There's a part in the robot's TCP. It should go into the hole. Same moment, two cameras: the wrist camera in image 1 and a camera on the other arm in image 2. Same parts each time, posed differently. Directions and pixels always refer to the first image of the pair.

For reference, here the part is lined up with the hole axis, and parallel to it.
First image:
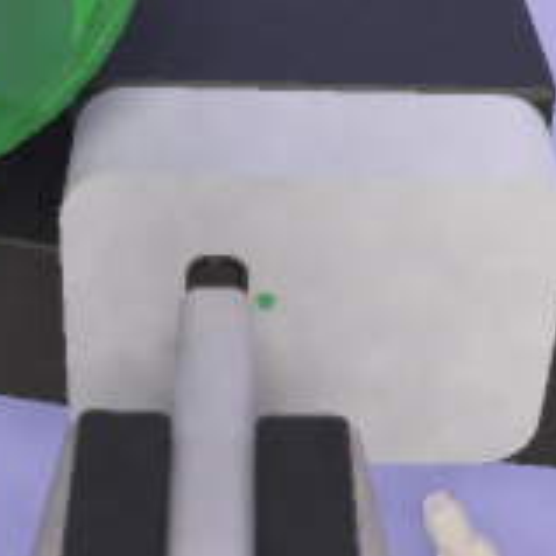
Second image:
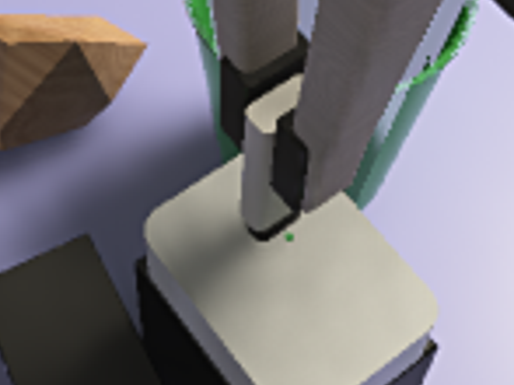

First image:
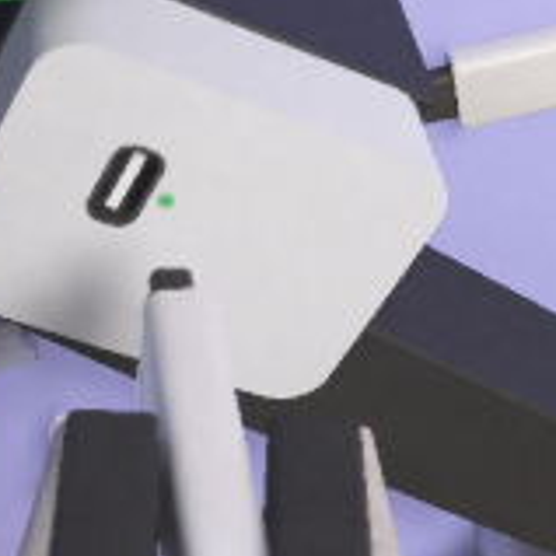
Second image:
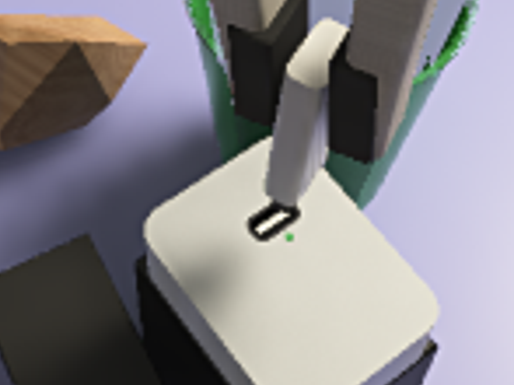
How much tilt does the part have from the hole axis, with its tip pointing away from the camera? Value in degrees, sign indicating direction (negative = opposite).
+3
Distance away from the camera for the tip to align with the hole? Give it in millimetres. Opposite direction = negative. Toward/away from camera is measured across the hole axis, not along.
-2
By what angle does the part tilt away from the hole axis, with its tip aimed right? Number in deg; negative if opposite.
-2
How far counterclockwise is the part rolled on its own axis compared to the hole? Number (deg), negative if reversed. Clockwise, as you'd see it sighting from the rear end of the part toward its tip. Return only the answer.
+22
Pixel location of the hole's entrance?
(125, 186)
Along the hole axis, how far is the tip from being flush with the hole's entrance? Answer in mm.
19 mm
